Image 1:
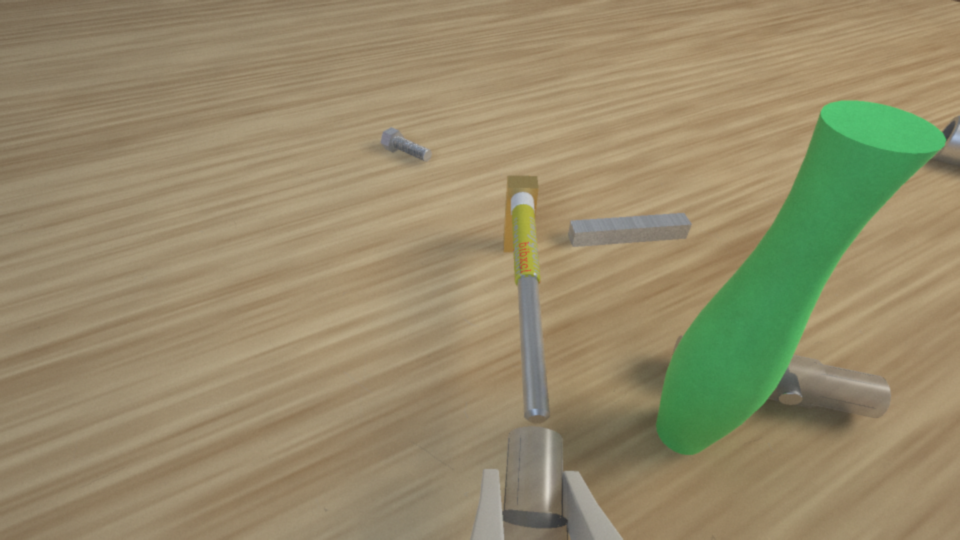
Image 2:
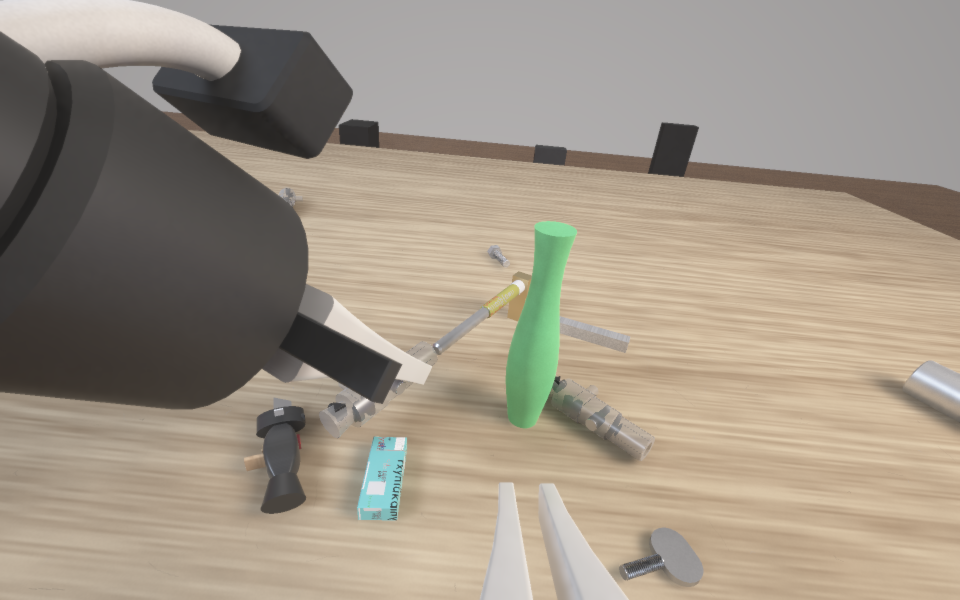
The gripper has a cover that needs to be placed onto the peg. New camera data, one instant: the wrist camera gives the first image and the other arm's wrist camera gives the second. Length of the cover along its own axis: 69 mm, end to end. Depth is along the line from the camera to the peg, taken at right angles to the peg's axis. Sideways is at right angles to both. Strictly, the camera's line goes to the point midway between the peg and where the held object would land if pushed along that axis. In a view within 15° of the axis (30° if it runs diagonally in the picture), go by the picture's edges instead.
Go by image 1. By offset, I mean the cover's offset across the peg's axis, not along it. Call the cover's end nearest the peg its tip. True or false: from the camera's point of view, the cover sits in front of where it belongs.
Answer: True
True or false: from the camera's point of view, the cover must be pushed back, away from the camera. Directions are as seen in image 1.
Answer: True
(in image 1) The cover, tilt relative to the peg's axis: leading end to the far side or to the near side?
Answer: Near side
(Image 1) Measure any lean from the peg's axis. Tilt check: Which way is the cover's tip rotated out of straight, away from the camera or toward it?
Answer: The tip is rotated 4° toward the camera.
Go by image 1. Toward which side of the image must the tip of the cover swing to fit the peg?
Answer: Left
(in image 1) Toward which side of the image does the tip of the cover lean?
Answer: Right
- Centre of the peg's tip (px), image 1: (537, 419)
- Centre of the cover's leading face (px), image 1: (535, 436)
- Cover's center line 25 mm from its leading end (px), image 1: (532, 534)
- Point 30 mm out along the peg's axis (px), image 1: (544, 530)
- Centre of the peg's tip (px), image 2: (435, 350)
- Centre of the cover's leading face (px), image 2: (428, 352)
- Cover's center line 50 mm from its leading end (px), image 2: (360, 402)
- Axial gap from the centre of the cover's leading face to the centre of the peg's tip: 6 mm
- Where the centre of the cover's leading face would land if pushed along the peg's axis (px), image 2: (434, 347)
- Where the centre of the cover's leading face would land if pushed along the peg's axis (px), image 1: (533, 417)
